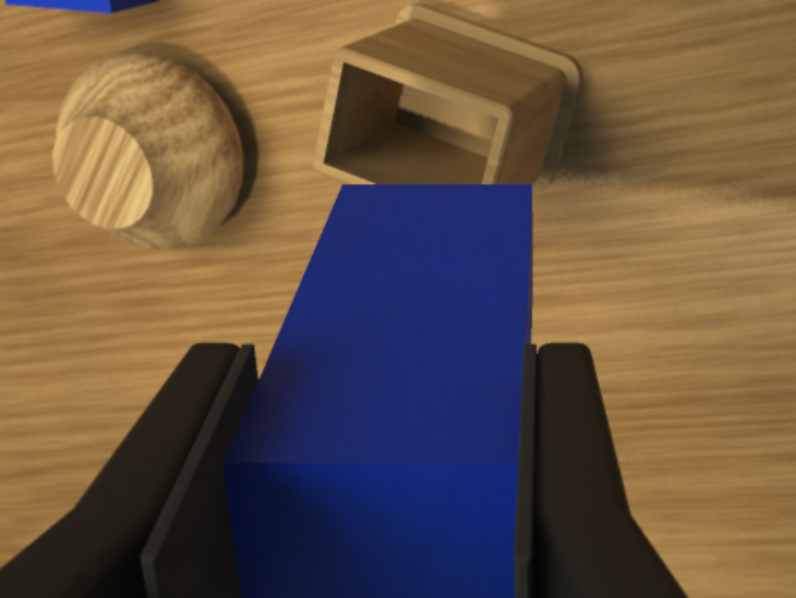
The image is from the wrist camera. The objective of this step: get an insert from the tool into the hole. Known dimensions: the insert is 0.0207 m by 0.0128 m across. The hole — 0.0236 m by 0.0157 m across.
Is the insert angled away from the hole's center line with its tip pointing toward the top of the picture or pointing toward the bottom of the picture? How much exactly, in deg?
up, 5°

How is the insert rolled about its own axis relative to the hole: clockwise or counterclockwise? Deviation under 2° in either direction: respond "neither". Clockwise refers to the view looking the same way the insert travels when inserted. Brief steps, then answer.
Across its tip, its midline runs from [346, 237] to [532, 237]
Matched to the hole, that would run from [347, 216] to [529, 258]
So it's rolled about 15° counterclockwise
Answer: counterclockwise

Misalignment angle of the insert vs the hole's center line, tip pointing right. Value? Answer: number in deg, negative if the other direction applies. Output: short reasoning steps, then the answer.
Tip at [439, 237]
30 mm back along its center line: [408, 386]
If it were straight, that would be at [305, 352]
The difference has a component of 94.3 px right
At about 10.46 px/mm, that's 94.3 / 10.46 = 9.0 mm
Its rear end leans asin(9.0 / 30) = 17° that way, so its tip points left
Answer: -17

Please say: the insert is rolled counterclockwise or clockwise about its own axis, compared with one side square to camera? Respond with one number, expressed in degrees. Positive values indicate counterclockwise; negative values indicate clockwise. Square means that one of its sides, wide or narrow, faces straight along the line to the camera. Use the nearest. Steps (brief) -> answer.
Across its tip, its midline runs from [346, 237] to [532, 237]
Square to the camera, that would run from [347, 218] to [530, 256]
So it's rolled about 13° counterclockwise
Answer: 13

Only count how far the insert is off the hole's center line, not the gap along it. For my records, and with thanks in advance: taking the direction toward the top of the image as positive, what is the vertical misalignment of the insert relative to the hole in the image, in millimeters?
-1.3 mm

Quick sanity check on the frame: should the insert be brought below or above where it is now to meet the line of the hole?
Above
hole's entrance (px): [408, 141]
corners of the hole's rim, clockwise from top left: [343, 61], [498, 118], [472, 221], [323, 163]
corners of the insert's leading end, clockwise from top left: [342, 184], [532, 184], [533, 288], [350, 288]
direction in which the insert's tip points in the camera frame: [0.00, -0.40, 0.92]
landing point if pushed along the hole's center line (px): [528, 161]
